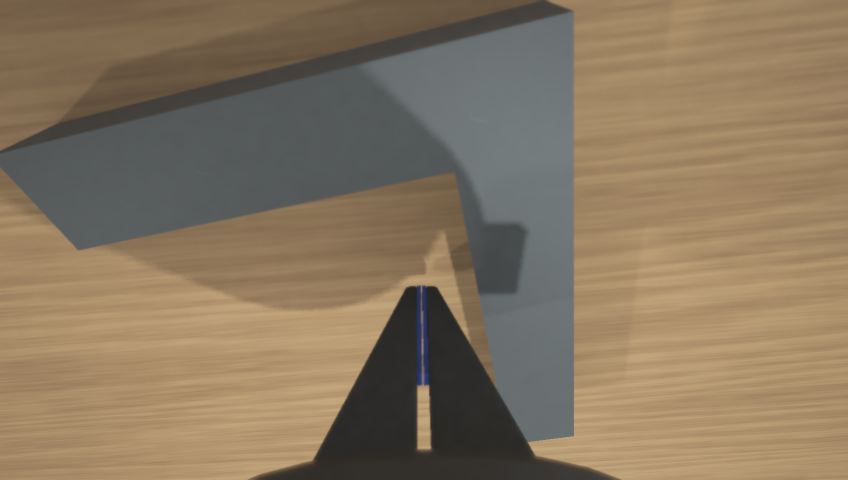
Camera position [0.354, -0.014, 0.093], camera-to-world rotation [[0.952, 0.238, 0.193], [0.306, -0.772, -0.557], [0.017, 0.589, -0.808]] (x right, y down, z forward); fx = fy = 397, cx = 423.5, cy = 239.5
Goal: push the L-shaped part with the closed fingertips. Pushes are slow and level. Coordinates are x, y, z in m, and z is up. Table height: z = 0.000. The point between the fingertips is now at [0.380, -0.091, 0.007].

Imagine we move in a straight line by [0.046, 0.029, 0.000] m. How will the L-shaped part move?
It slides, and turns counterclockwise by about 20° (seen from above).

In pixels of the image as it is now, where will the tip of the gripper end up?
[611, 254]
